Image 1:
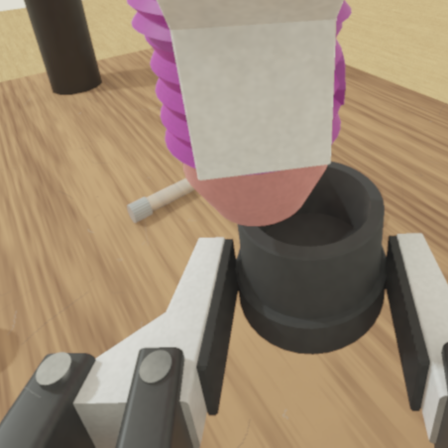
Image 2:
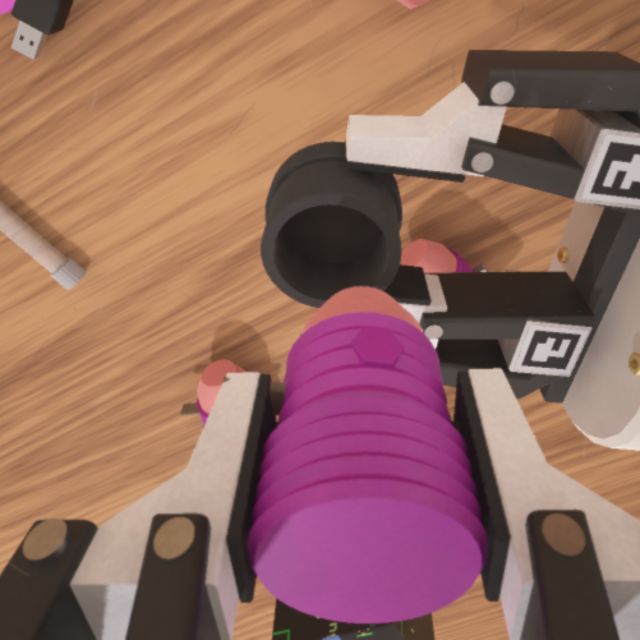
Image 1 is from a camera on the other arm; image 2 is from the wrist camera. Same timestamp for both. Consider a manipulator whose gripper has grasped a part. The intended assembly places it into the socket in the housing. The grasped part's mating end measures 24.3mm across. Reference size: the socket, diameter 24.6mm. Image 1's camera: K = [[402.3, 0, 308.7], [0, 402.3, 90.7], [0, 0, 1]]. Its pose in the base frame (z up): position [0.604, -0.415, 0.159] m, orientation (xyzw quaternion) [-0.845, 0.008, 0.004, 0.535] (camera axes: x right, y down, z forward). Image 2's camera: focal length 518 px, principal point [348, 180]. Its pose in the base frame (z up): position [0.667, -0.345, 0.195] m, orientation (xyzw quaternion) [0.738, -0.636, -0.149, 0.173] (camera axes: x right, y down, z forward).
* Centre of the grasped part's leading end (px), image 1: [260, 192]
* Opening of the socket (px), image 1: [310, 200]
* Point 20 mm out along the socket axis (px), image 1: [308, 114]
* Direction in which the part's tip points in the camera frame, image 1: [0.02, 0.90, 0.43]
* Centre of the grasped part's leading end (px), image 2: [361, 318]
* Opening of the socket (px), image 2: [331, 255]
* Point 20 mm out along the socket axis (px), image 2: [326, 319]
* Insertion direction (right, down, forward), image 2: [0.01, -0.44, 0.90]
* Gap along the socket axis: 8 mm
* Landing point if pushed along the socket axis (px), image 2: [360, 292]
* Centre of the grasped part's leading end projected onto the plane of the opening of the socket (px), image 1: [263, 228]
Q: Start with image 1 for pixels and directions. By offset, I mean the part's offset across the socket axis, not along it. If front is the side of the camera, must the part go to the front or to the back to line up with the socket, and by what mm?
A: To the back, 7 mm.
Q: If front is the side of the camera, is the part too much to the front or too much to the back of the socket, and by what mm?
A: Too much to the front, 7 mm.
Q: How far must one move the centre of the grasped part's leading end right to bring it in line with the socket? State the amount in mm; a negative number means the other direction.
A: +9
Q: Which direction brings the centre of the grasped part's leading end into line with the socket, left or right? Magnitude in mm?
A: Right, 9 mm
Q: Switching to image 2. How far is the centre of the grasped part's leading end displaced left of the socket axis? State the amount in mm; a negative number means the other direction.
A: -7
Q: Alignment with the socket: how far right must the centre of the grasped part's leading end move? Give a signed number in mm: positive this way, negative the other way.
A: -7
